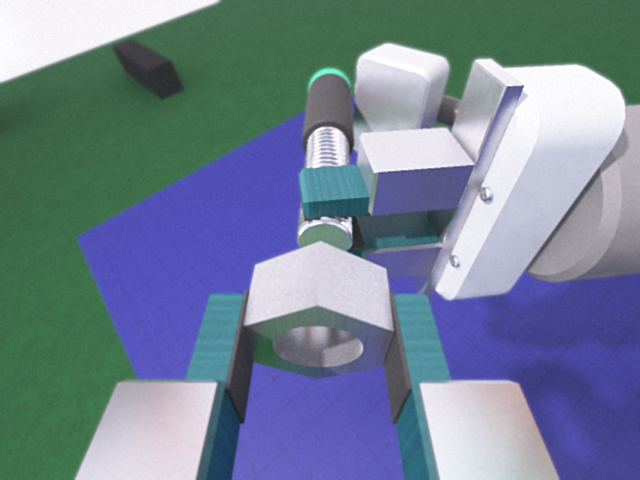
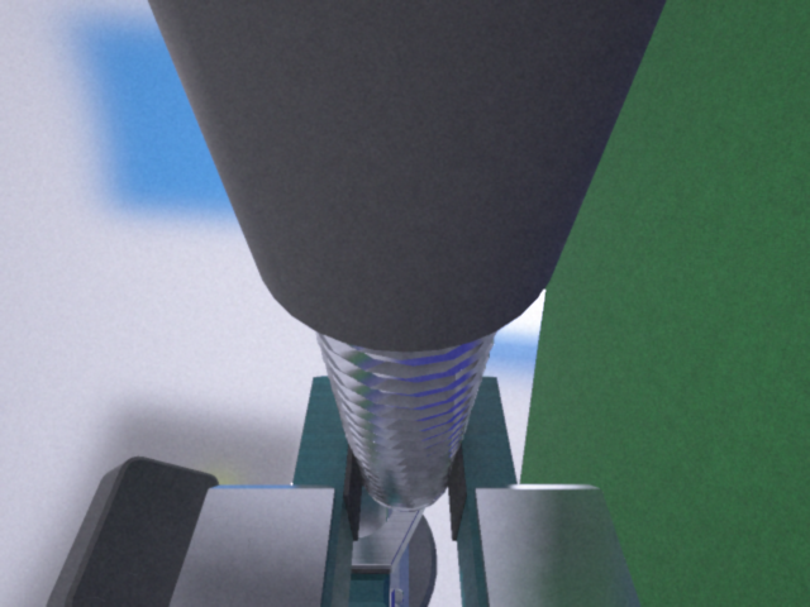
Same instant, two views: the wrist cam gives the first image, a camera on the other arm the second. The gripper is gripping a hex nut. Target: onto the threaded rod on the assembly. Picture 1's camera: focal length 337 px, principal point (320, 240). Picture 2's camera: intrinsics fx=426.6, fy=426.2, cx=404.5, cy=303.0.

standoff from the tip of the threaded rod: 28.0 mm

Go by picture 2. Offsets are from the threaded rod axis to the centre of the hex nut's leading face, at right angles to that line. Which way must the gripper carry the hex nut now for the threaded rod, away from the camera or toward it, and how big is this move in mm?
Toward the camera, 3.3 mm.
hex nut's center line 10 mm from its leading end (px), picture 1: (318, 321)
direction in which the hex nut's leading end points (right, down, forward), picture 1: [0.03, -0.73, 0.68]
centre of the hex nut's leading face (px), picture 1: (320, 287)
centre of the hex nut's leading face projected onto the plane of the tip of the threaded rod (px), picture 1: (323, 215)

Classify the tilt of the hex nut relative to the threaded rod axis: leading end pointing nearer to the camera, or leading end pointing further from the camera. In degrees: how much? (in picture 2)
0 deg
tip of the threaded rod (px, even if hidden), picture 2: (405, 460)
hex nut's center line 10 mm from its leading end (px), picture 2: (359, 501)
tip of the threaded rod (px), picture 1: (324, 242)
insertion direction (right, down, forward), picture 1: [0.03, -0.73, 0.68]
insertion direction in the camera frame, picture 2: [0.00, -0.61, -0.79]
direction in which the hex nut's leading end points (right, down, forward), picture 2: [0.00, -0.61, -0.79]
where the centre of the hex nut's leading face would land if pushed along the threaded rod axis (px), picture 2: (344, 457)
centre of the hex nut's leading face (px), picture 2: (356, 492)

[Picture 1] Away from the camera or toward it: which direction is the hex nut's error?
Toward the camera.
